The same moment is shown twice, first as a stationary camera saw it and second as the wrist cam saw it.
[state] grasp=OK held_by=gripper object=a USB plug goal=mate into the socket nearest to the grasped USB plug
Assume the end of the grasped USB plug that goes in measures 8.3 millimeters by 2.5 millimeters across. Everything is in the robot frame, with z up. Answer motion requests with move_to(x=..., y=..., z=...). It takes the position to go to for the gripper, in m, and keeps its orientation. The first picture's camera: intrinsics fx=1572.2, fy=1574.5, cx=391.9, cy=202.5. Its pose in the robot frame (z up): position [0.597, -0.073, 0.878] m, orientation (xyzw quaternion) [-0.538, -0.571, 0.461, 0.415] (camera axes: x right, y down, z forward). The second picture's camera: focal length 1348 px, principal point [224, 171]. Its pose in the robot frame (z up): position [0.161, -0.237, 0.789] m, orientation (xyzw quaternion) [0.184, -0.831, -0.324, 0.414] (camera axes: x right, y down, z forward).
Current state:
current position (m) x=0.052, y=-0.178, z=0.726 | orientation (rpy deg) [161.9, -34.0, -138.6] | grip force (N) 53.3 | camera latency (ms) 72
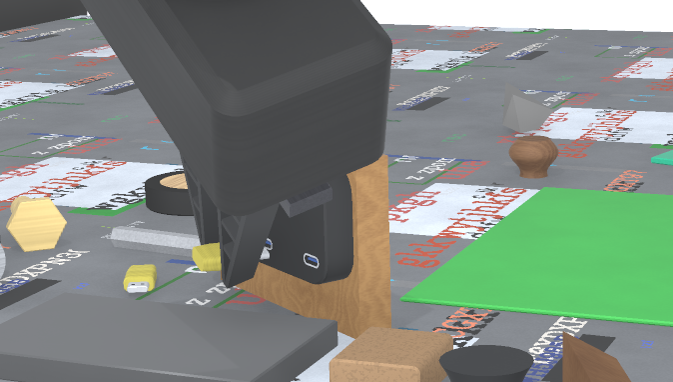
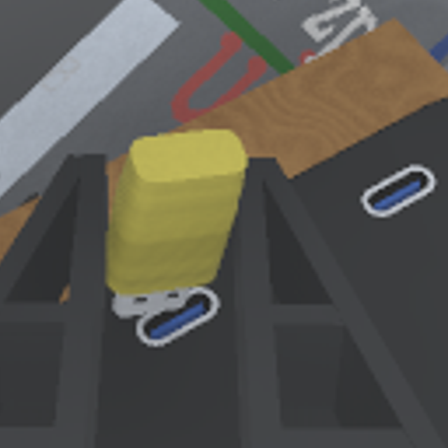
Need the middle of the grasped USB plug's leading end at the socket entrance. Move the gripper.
move_to(x=0.049, y=-0.178, z=0.728)
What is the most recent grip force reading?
53.3 N
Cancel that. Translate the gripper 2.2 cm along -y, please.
move_to(x=0.052, y=-0.200, z=0.726)
